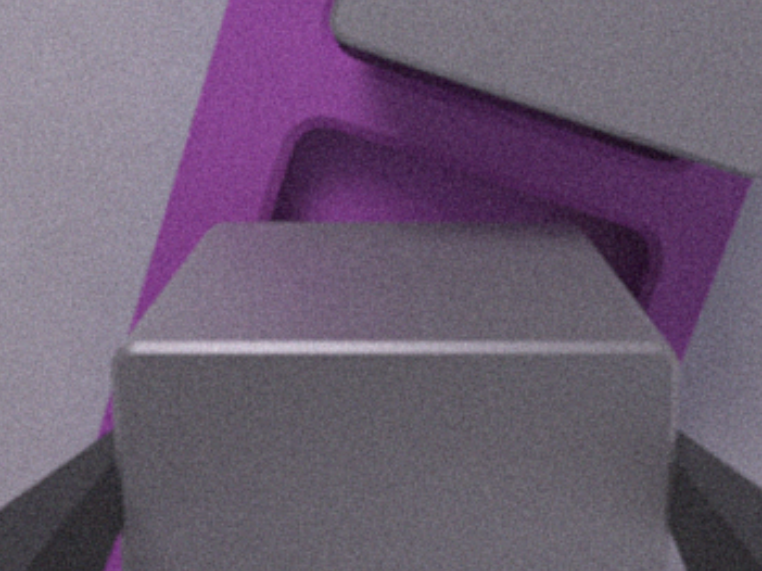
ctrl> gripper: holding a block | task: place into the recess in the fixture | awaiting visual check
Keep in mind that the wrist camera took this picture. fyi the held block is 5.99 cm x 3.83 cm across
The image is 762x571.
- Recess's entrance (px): (441, 298)
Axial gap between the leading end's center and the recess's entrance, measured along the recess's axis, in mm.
Unclear when looking along the axis: about 9 to 30 mm. A look from the side would help.
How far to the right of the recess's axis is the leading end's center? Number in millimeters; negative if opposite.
-8
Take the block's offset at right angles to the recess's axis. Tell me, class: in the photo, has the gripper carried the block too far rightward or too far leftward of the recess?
It has carried it too far leftward.
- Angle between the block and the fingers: 0°
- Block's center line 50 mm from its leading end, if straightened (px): (389, 443)
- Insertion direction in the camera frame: [0.01, -0.17, 0.98]
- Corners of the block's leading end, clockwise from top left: (211, 226), (578, 226), (570, 443), (219, 443)
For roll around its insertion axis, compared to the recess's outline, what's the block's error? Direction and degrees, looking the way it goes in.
Counterclockwise 18°
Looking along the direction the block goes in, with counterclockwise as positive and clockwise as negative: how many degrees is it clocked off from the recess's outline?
18°
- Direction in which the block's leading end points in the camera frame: [0.00, -0.22, 0.98]
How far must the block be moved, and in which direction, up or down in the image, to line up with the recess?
3 mm up
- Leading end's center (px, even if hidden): (395, 337)
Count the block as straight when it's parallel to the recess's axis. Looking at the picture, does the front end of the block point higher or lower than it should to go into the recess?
higher
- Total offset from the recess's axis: 8 mm
